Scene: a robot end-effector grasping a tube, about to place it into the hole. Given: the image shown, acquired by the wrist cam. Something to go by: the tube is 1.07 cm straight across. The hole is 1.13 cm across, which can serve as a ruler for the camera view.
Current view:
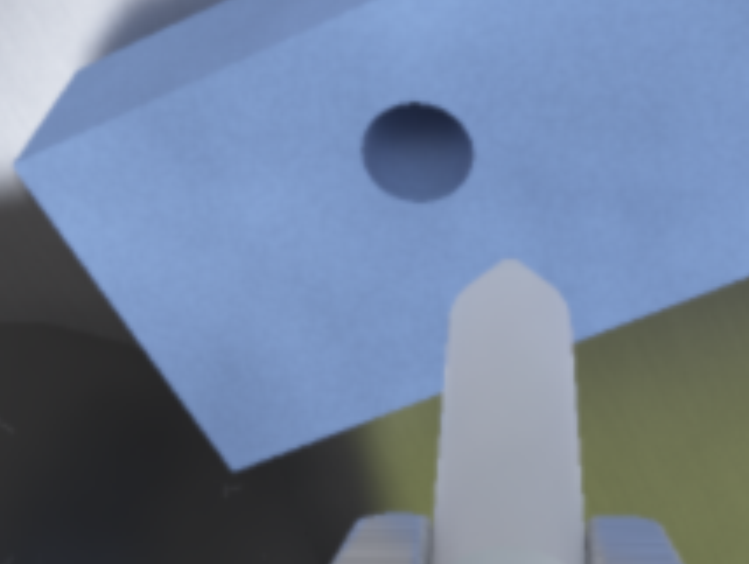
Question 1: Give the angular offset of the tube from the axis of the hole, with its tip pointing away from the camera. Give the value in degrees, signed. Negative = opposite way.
3
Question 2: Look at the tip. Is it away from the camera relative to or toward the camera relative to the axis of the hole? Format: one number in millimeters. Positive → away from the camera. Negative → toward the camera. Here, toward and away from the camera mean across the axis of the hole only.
3.5
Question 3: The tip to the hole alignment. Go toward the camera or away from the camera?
toward
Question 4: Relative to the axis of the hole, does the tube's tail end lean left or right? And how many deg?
right, 1°
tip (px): (510, 271)
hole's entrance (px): (417, 153)
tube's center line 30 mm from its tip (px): (509, 466)
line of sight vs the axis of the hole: 28°
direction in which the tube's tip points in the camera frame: [0.00, -0.46, 0.89]
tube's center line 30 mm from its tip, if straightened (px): (496, 480)
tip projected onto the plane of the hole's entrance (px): (514, 196)
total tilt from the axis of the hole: 3°
